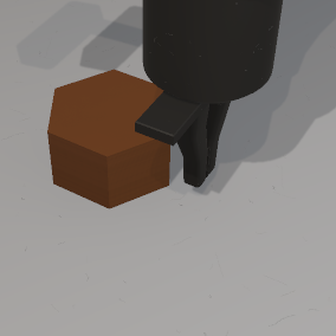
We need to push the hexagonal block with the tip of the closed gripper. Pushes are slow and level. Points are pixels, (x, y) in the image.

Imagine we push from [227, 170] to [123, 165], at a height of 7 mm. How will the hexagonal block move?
It slides, and turns clockwise by about 30° (seen from above).

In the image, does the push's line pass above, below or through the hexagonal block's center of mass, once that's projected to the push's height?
Below it

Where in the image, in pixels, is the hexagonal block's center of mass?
[111, 136]

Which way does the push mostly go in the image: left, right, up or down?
left
